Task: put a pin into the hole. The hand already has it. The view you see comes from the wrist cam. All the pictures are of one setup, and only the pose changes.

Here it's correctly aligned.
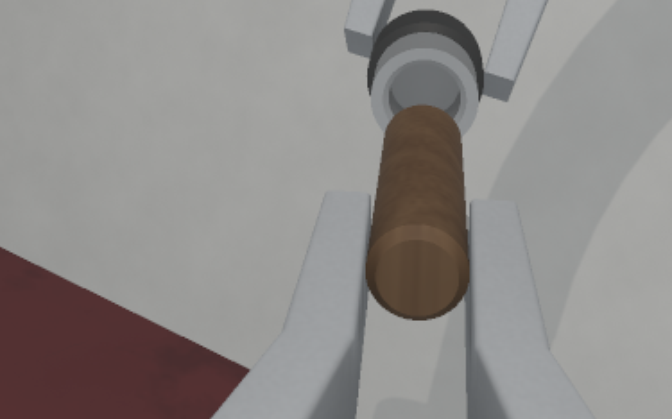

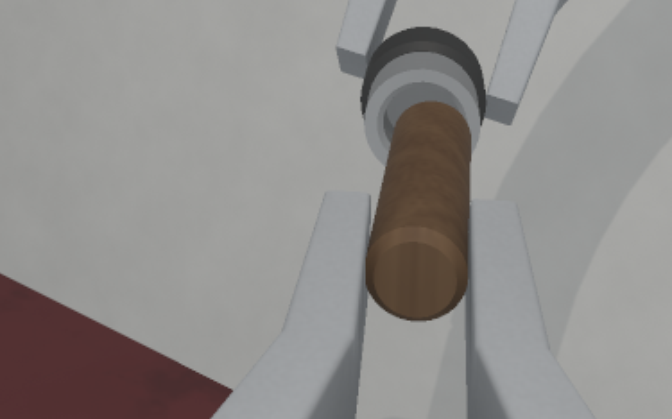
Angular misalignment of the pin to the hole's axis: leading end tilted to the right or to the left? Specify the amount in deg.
right, 2°
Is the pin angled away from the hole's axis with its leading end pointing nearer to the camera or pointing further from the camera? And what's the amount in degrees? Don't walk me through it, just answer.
nearer, 2°
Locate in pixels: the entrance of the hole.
(421, 125)
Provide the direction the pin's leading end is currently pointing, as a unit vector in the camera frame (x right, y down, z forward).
[0.13, -0.22, 0.97]

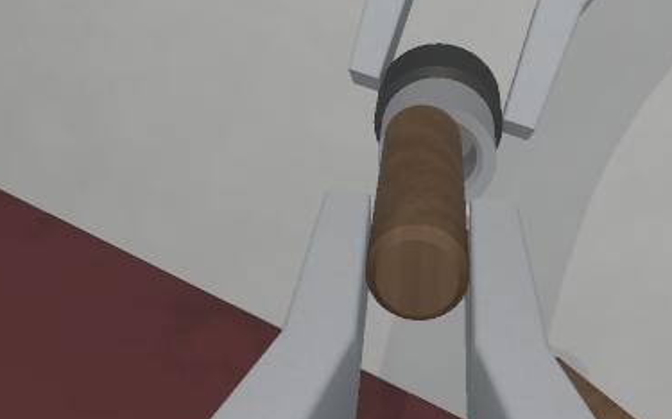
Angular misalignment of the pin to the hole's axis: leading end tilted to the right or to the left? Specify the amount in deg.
left, 1°
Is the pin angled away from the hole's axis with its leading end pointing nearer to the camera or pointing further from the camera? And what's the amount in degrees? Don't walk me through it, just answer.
further, 6°
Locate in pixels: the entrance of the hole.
(436, 159)
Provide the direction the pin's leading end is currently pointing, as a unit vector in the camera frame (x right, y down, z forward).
[0.09, -0.20, 0.98]

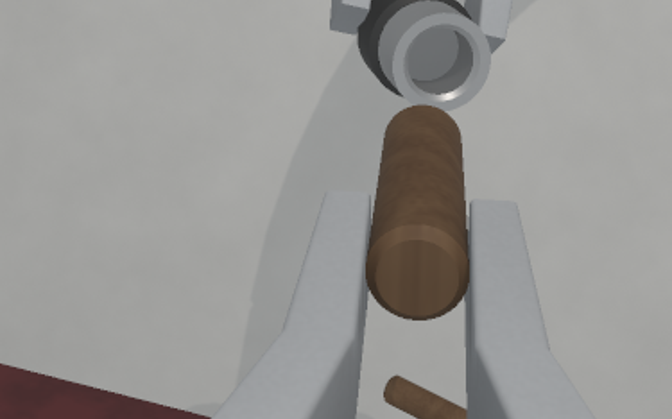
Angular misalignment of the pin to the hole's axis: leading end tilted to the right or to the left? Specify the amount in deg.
right, 17°
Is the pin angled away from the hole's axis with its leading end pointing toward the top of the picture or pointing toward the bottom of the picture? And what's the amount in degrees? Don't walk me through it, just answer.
0°
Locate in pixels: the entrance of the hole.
(442, 63)
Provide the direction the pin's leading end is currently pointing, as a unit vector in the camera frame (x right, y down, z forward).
[0.09, -0.20, 0.98]

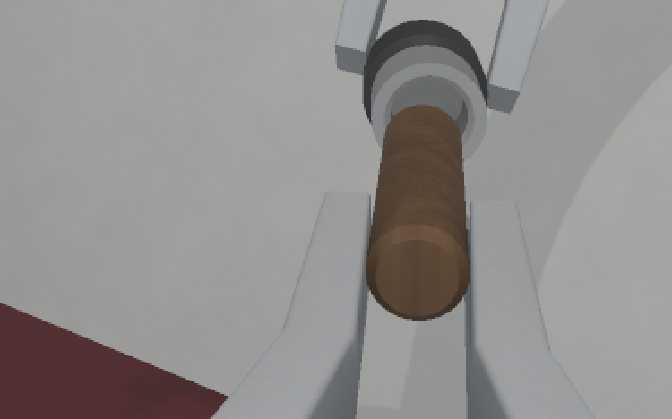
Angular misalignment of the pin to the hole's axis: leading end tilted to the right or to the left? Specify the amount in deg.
right, 4°
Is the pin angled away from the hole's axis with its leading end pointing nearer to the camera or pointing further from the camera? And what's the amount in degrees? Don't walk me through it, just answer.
further, 1°
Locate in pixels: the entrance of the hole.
(429, 118)
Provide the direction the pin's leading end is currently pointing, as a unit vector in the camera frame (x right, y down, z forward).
[0.09, -0.20, 0.98]

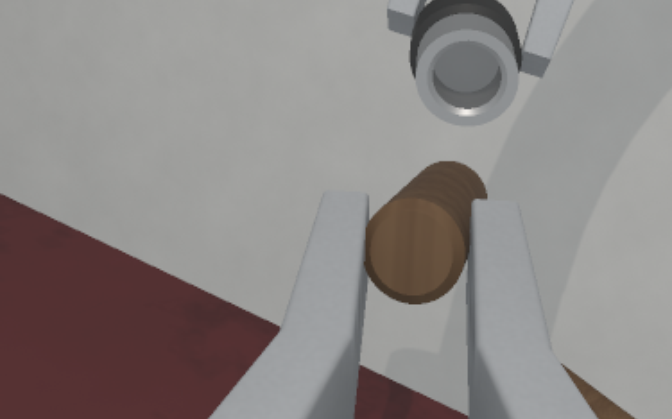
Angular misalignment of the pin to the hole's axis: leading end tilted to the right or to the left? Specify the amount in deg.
right, 5°
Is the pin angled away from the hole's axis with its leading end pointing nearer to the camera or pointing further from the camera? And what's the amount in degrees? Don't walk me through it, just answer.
further, 19°
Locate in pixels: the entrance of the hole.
(467, 78)
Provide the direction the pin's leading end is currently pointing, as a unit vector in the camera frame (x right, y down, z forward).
[0.20, 0.08, 0.98]

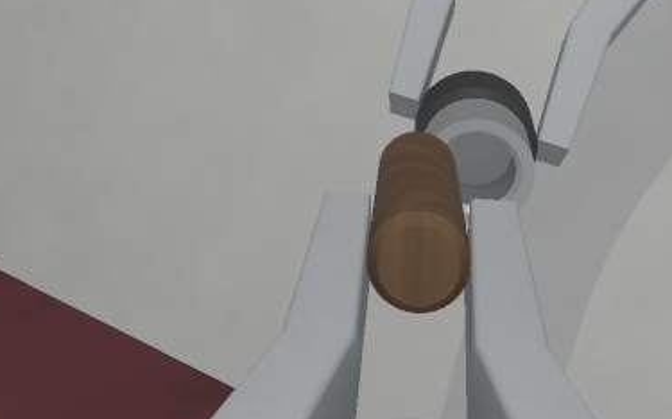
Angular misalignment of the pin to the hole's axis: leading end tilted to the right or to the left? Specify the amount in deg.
left, 2°
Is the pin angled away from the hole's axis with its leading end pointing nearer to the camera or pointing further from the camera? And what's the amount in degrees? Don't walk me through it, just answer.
further, 8°
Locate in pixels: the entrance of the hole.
(477, 172)
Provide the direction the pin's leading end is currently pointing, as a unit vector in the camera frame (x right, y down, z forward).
[0.07, -0.06, 1.00]

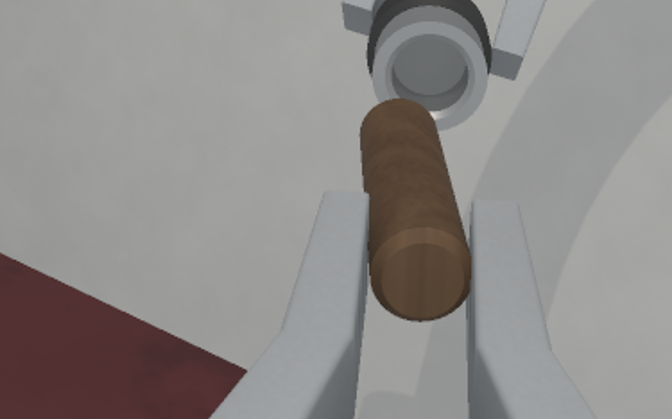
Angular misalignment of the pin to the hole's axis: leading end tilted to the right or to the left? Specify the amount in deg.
left, 5°
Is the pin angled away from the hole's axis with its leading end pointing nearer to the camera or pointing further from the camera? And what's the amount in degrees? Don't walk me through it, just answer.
nearer, 1°
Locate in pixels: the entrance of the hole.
(429, 77)
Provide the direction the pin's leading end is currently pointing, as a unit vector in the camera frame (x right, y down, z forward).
[-0.01, -0.23, 0.97]
